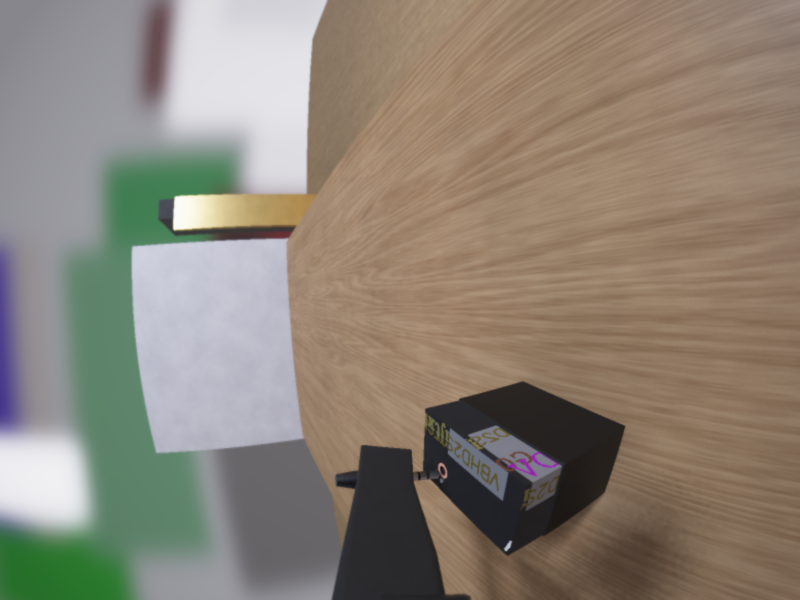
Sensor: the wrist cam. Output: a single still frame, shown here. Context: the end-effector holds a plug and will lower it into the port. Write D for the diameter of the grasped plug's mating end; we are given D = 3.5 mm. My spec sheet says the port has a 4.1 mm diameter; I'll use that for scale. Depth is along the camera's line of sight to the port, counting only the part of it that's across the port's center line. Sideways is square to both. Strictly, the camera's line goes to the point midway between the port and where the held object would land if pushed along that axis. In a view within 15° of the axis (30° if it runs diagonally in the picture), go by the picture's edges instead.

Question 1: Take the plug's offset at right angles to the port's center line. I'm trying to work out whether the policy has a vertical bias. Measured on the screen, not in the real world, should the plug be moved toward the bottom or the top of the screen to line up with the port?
Top
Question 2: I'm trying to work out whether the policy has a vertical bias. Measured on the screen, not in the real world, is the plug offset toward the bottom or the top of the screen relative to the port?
Bottom
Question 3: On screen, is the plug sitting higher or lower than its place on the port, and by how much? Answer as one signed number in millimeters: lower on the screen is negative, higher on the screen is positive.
-0.6 mm
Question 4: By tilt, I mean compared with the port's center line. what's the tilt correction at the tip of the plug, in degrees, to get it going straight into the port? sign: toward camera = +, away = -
-2°
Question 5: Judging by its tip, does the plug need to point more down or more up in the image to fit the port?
up
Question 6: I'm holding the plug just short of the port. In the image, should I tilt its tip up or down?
Up
